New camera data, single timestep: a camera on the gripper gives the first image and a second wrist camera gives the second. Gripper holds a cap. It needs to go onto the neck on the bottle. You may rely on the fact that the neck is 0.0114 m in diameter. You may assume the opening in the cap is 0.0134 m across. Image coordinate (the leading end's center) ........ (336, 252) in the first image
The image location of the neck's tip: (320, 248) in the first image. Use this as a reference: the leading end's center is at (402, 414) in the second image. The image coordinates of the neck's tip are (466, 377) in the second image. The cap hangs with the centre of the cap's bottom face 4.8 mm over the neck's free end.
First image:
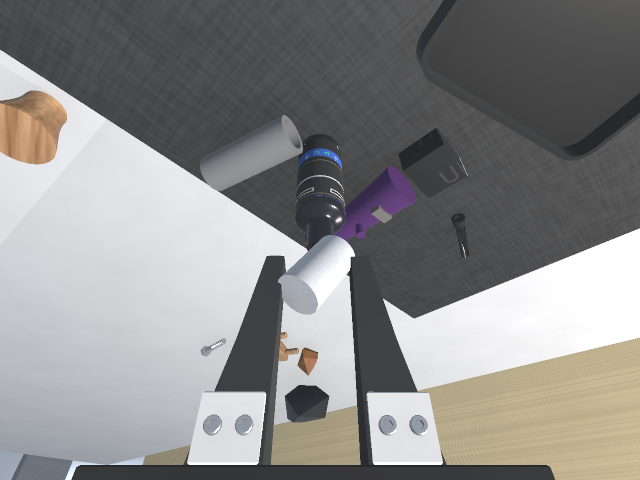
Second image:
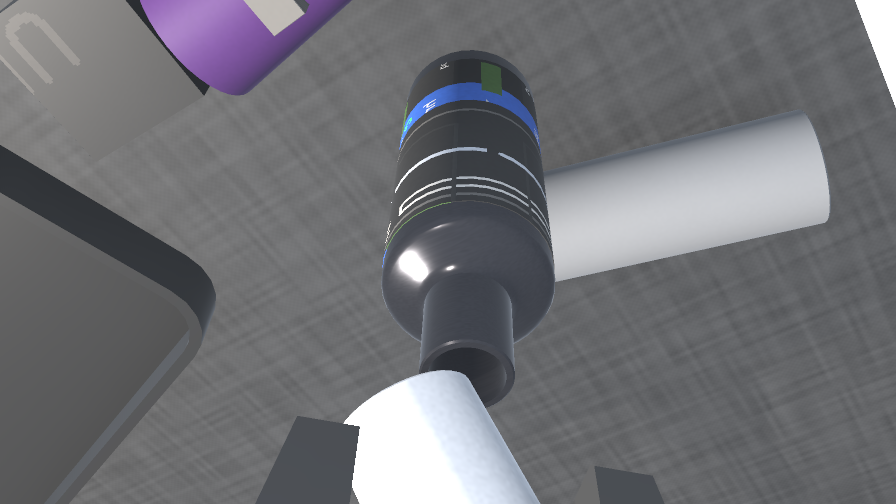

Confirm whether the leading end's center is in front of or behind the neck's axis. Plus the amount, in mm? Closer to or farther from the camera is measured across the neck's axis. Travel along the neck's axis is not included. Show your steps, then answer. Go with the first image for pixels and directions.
The first image: leading end at (336, 252), neck at (320, 248)
The second image: leading end at (402, 414), neck at (466, 377)
Let g be the gap along the axis, d the offset away from the first image's camera, and s the offset to the right in the first image
s ≈ 6.9 mm
In the first image it looks 1.8 mm out along the axis: 0.76 g + 0.64 d - 0.02 s = 1.8
In the second image it looks 4.3 mm out along the axis: 0.68 g - 0.72 d - 0.13 s = 4.3
Solving: g = 4.8 mm, d = -2.7 mm
Answer: In front, 2.7 mm
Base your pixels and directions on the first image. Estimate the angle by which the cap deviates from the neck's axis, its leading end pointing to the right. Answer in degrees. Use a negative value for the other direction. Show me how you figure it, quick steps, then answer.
Leading end at (336, 252)
20 mm back along its center line: (310, 280)
If it were straight, that would be at (338, 294)
The difference has a component of 27.8 px to the left
At about 2.7 px/mm, that's 27.8 / 2.7 = 10.3 mm
Its tail end leans asin(10.3 / 20) = 31° that way, so its leading end points to the right
Answer: 31
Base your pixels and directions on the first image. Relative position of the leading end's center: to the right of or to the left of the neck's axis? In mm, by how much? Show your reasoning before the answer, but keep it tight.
Leading end at (336, 252), neck at (320, 248)
Gap along the axis ≈ 4.8 mm
Pushed straight on, it lands at (336, 244)
Its miss has a component of 16.4 px to the right
Scale that way ≈ 2.36 px/mm
Offset = 16.4 / 2.36 = 6.9 mm
Answer: Right, 6.9 mm
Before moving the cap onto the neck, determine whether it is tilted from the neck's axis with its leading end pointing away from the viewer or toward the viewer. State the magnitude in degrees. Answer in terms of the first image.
Away, 15°
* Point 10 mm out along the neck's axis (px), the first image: (320, 267)
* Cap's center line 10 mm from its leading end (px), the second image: (441, 489)
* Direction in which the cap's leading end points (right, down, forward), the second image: [-0.45, -0.73, 0.52]
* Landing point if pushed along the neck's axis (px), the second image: (405, 385)
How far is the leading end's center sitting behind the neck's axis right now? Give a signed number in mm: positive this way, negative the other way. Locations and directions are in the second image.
1.9
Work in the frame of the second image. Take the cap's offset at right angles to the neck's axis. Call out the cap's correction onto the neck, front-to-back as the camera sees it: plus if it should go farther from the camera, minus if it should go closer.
-1.9 mm
